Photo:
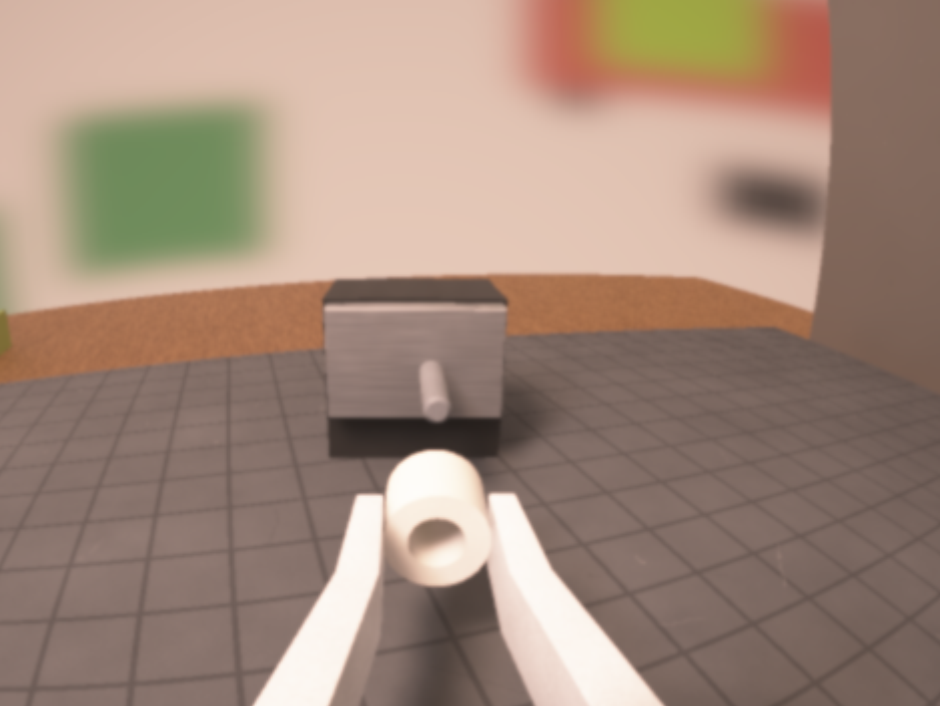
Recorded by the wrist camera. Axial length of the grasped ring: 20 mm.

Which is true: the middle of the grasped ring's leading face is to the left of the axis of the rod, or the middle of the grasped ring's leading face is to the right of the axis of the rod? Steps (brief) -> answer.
Leading end at [435, 493], rod at [437, 411]
Gap along the axis ≈ 42.1 mm
Pushed straight on, it lands at [427, 423]
Its miss has a component of 11.8 px to the left
Scale that way ≈ 3.39 px/mm
Offset = 11.8 / 3.39 = 3.5 mm
Answer: Left

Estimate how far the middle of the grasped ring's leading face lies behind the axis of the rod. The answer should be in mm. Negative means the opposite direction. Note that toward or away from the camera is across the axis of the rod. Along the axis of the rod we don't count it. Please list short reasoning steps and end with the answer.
Leading end at [435, 493], rod at [437, 411]
Gap along the axis ≈ 42.1 mm
Pushed straight on, it lands at [427, 423]
Its miss has a component of 10.5 px away from the viewer
Scale that way ≈ 3.14 px/mm
Offset = 10.5 / 3.14 = 3.3 mm
Answer: 3.3

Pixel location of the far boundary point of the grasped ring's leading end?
[440, 533]

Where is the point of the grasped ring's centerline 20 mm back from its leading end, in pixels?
[436, 541]

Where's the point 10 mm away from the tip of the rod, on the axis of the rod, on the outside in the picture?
[439, 424]

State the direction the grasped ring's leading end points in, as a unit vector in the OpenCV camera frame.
[0.04, -0.38, 0.92]

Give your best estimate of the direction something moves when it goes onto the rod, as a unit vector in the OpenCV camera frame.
[0.00, -0.39, 0.92]

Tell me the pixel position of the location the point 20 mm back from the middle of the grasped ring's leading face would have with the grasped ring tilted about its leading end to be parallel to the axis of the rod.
[440, 542]

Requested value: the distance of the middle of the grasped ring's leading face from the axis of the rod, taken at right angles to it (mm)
4.8 mm
